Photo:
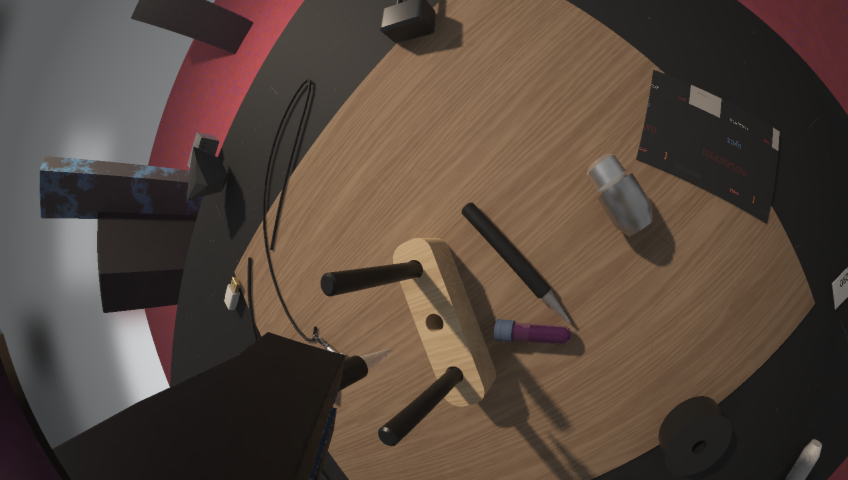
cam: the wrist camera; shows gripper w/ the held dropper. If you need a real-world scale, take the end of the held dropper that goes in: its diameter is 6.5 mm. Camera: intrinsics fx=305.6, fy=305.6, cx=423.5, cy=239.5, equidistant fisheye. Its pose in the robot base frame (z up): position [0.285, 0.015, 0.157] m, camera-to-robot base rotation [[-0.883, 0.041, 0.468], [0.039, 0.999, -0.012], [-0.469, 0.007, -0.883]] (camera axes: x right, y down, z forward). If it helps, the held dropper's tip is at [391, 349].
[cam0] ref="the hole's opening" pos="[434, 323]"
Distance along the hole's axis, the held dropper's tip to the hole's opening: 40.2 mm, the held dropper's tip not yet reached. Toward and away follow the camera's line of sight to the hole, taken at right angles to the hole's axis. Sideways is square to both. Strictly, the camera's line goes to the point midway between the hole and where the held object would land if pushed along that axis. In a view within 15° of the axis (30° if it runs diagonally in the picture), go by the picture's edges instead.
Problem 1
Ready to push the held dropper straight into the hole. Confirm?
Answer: Yes. It's lined up and straight, so guide it straight in.

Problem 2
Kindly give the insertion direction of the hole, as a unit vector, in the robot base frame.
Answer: [0.00, 0.00, -1.00]

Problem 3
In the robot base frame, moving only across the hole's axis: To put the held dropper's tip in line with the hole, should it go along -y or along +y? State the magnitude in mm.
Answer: 0.9 mm -y

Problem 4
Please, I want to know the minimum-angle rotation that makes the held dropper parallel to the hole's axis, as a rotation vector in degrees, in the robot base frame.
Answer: [-1, 1, 0]

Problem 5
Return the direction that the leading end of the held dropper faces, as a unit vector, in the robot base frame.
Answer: [0.01, 0.01, -1.00]
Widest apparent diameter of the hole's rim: 20 px
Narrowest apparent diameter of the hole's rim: 17 px
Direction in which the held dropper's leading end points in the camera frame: [0.46, 0.01, 0.89]
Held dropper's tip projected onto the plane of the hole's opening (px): [436, 325]
